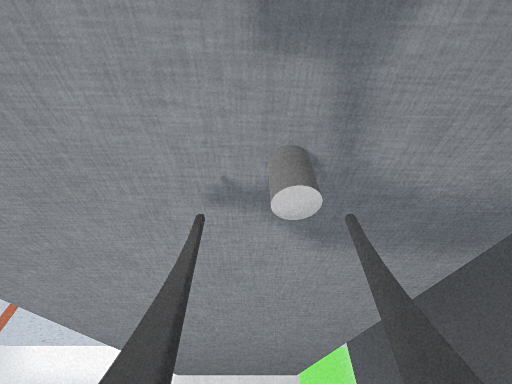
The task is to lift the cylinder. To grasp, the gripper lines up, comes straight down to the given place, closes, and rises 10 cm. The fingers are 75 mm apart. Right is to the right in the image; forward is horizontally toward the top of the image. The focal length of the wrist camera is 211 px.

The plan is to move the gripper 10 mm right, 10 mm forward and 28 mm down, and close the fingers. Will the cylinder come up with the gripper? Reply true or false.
true

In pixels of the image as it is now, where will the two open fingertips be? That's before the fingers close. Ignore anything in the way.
(226, 168) and (352, 168)

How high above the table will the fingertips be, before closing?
10 mm

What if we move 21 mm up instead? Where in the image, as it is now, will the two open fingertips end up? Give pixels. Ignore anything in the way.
(196, 252) and (359, 252)

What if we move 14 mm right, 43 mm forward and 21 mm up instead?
(215, 183) and (451, 183)

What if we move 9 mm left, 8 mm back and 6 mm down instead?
(192, 217) and (322, 217)

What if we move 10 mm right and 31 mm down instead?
(228, 178) and (346, 178)

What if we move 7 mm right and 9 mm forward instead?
(216, 205) and (366, 205)

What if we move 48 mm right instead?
(294, 216) and (435, 216)

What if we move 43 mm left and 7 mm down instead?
(129, 206) and (264, 206)
